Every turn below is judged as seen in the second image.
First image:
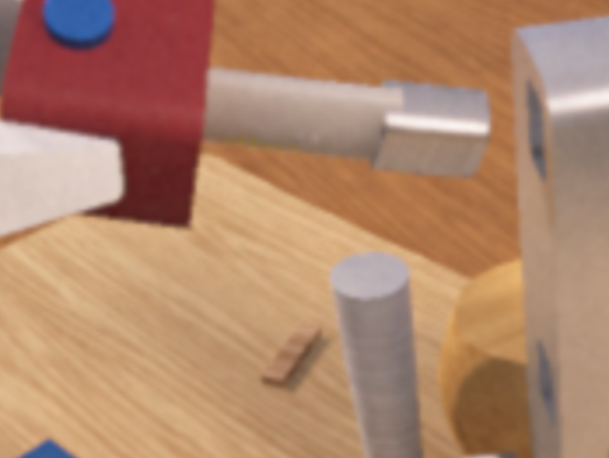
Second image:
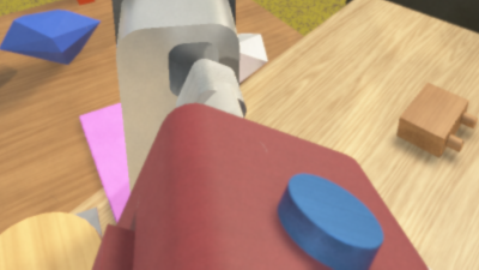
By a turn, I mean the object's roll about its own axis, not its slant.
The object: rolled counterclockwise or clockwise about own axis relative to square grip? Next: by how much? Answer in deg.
Clockwise, 25 degrees
